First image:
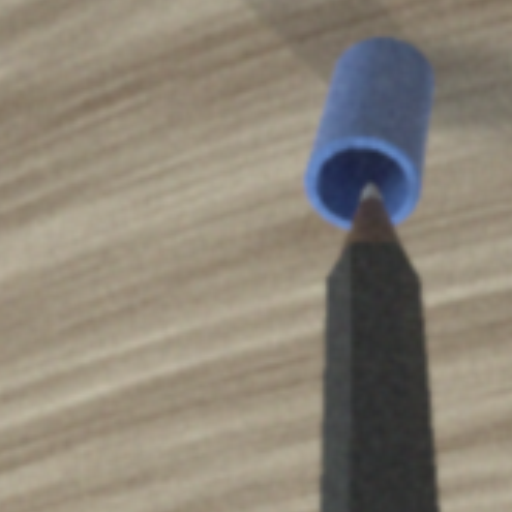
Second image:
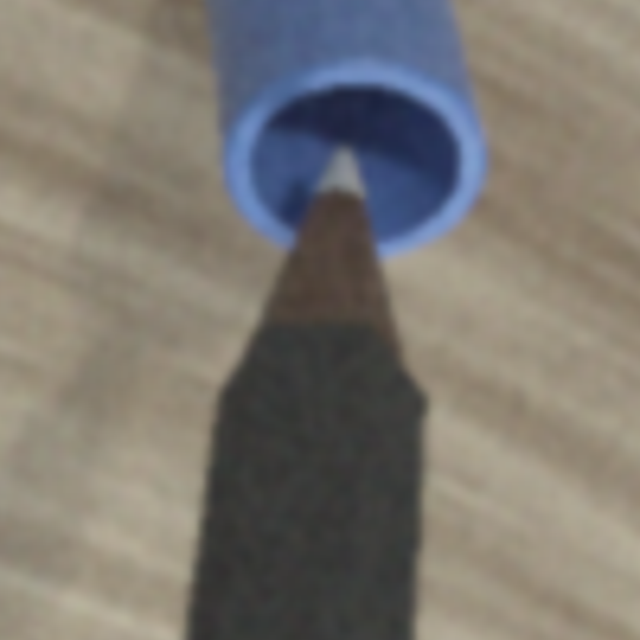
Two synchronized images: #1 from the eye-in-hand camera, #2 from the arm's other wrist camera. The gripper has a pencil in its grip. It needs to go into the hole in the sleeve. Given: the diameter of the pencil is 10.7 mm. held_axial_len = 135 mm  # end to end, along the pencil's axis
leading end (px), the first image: x=371, y=187
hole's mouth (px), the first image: x=362, y=186
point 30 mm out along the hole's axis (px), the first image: x=336, y=318
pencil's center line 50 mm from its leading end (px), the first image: x=377, y=408
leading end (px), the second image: x=343, y=156
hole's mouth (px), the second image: x=355, y=166
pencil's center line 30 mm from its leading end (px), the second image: x=315, y=463
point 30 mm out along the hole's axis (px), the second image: x=405, y=492
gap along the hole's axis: 0.2 mm
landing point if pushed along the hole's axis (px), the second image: x=342, y=154
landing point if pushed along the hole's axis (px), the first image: x=371, y=186
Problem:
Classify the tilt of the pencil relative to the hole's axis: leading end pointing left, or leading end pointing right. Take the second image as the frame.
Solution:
right
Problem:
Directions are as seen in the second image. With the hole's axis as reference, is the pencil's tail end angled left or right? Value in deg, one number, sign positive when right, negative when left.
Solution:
-7
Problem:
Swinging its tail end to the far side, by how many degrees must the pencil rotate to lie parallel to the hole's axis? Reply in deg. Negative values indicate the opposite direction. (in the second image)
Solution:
3
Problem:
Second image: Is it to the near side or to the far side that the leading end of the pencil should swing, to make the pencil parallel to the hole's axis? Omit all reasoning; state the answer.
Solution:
near side
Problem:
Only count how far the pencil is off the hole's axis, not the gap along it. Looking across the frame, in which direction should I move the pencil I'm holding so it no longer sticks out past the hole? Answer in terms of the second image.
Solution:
To the right.
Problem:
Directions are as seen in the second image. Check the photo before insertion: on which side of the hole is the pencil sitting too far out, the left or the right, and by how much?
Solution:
The left, 0.6 mm
